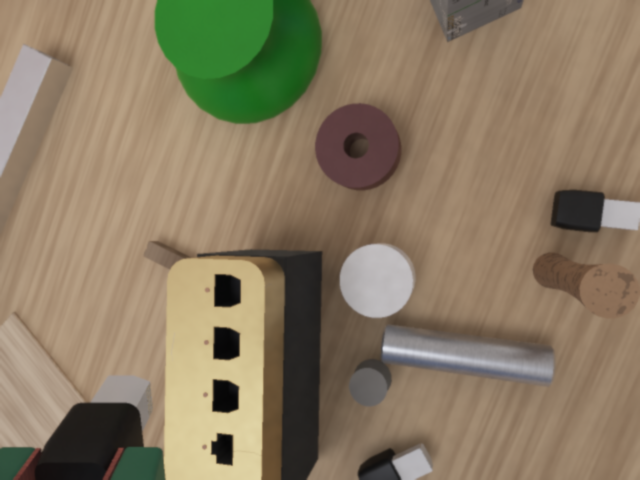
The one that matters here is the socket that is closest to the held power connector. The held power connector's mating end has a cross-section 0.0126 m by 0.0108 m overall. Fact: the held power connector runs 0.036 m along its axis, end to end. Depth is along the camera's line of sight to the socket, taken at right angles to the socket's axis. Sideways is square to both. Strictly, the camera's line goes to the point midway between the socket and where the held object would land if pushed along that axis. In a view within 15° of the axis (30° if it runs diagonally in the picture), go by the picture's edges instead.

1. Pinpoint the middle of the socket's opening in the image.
(226, 343)
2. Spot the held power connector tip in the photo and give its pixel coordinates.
(131, 395)
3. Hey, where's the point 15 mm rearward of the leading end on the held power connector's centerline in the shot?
(111, 431)
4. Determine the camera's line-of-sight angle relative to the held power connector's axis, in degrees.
38°
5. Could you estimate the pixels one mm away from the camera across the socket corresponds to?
2.4
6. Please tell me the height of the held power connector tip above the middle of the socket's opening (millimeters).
64 mm
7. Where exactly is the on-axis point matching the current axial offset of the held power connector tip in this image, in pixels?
(132, 391)
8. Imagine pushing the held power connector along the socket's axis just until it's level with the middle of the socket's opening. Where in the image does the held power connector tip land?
(226, 346)
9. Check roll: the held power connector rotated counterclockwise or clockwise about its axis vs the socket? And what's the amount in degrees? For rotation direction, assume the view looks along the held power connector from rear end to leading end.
clockwise, 1°
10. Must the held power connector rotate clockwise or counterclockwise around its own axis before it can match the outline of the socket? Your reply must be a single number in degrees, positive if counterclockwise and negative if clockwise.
1
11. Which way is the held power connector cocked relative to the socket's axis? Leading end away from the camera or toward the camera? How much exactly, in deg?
away, 3°
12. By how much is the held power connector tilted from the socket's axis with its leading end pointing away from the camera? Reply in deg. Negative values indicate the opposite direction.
3
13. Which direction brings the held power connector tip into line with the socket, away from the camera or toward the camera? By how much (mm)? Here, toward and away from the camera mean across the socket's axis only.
toward, 1 mm
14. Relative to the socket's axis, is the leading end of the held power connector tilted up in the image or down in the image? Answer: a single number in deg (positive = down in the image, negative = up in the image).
-21
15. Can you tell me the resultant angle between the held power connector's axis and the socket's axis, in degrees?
22°
